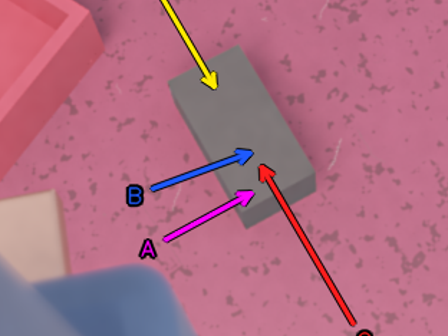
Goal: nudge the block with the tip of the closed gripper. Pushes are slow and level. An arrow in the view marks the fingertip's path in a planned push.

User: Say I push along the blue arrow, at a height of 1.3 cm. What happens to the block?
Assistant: It slides, and turns counterclockwise by about 25° (seen from above).
